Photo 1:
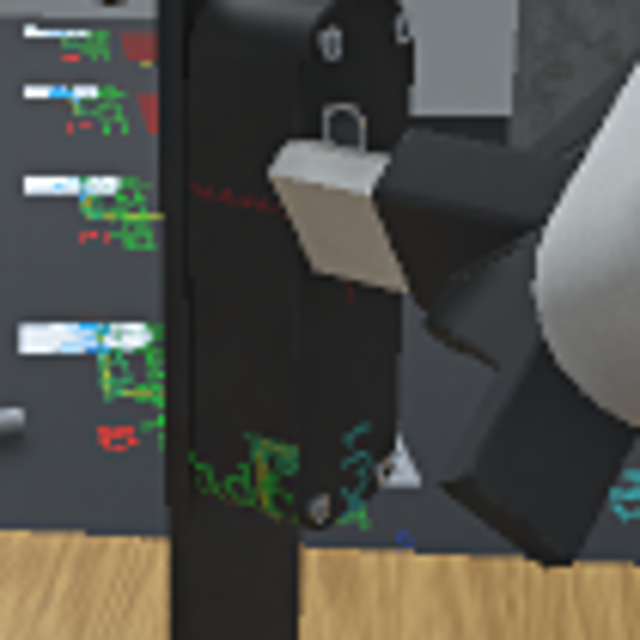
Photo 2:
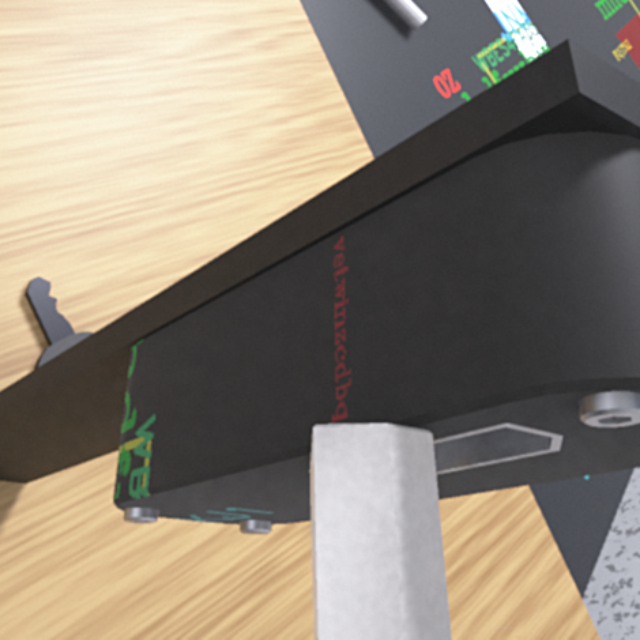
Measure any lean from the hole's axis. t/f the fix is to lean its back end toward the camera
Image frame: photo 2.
true
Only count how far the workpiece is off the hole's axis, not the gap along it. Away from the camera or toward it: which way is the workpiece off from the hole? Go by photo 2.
toward
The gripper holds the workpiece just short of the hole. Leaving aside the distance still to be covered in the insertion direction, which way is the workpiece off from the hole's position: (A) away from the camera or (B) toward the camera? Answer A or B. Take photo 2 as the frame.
B
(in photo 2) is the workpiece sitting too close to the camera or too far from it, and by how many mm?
too close to the camera, 6 mm
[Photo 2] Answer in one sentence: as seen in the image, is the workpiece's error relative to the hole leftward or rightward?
Its error is leftward.
